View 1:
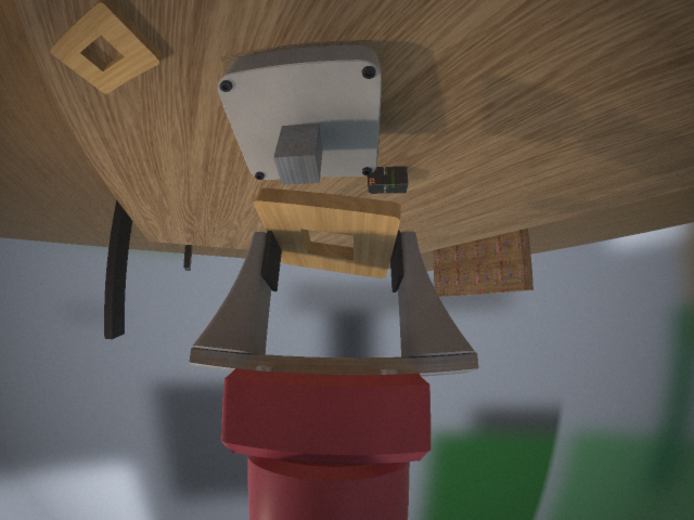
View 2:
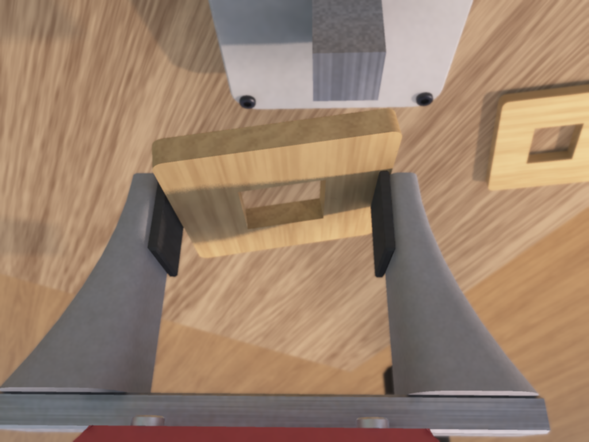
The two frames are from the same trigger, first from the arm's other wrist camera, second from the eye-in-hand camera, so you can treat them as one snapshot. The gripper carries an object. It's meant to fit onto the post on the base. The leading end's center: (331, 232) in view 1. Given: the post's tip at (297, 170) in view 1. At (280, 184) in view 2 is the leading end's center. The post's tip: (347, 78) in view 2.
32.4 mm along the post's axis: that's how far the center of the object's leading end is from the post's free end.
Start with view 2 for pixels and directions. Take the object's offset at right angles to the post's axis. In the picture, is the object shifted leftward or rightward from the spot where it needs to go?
It's shifted leftward.

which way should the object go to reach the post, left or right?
right

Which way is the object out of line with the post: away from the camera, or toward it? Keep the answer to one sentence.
It is out of line toward the camera.

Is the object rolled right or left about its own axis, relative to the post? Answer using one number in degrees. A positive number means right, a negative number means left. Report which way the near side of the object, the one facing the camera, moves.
1.0

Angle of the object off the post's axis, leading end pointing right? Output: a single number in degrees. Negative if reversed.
-9.1

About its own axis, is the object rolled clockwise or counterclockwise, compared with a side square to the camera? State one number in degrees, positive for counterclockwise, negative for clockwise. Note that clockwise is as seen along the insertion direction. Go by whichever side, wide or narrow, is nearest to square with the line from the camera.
-1.5
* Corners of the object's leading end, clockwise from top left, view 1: (257, 186), (402, 202), (386, 267), (285, 252)
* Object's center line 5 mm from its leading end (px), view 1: (328, 243)
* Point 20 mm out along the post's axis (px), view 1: (292, 205)
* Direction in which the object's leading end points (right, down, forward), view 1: [0.17, -0.88, 0.43]
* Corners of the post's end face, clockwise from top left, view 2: (312, 53), (386, 51), (378, 100), (313, 101)
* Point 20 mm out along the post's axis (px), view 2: (350, 142)
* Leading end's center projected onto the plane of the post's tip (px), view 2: (283, 76)
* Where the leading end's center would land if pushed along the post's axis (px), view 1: (334, 171)

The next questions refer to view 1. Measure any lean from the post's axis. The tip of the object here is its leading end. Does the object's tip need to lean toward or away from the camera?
It needs to lean away from the camera.

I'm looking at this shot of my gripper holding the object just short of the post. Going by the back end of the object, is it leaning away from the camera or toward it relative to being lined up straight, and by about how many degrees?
Away from the camera, 1.7°
